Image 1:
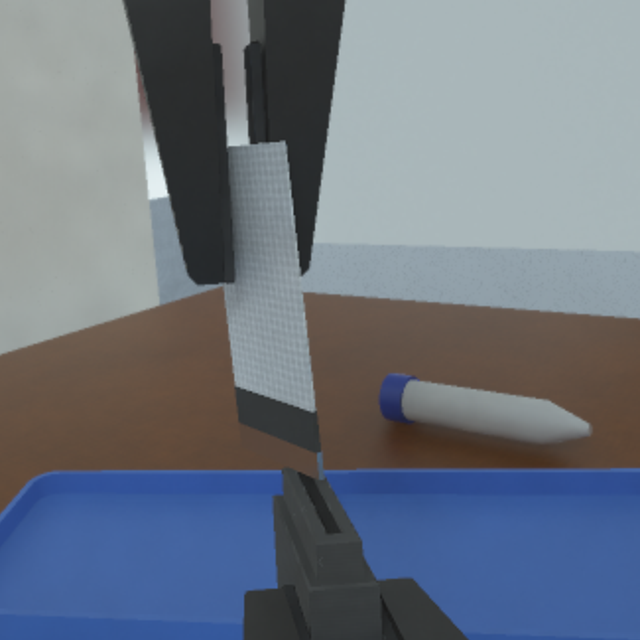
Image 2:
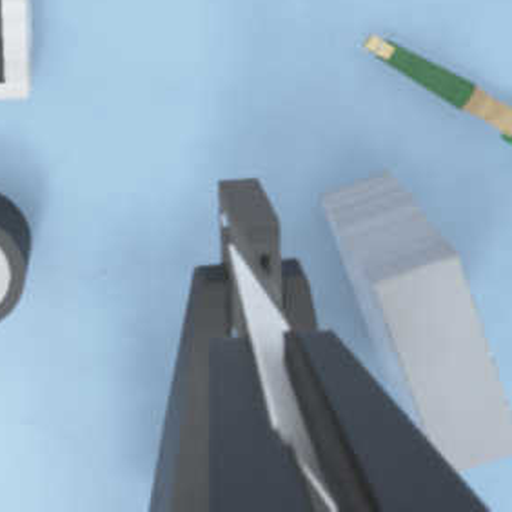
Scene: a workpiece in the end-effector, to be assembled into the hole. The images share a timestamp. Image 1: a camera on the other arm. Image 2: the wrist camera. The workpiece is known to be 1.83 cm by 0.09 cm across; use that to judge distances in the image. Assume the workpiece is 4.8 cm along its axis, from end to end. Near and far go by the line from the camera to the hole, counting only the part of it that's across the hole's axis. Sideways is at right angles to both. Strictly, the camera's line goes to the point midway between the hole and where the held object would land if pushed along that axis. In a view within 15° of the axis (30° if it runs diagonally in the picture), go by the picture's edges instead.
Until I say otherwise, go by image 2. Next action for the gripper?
Tilt the workpiece's tail end 3 degrees to the right, pivoting on its tip. Twist it 30 degrees clockwise, as seen from its tail end. Shift the workpiece 11.4 mm away from the viewer. Then push it straight in.

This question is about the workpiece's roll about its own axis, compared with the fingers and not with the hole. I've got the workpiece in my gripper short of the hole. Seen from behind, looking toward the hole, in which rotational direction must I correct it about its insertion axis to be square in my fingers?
Clockwise

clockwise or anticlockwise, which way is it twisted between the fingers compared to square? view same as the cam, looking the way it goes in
anticlockwise
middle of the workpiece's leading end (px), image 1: [280, 461]
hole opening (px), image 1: [317, 498]
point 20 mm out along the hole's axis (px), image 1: [310, 356]
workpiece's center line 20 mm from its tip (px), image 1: [265, 333]
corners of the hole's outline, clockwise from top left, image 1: [297, 470], [309, 469], [342, 531], [327, 533]
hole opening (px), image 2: [266, 301]
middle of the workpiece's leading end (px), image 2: [248, 252]
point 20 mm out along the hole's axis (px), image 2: [296, 379]
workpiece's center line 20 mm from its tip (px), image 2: [269, 324]
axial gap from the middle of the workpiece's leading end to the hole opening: 1.0 mm
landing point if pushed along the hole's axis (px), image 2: [247, 249]
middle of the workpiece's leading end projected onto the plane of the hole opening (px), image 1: [280, 467]

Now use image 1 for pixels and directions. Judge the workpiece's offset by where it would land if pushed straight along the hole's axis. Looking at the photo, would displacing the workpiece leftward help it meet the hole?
No

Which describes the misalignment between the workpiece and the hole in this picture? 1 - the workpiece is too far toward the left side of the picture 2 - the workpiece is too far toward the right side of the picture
1
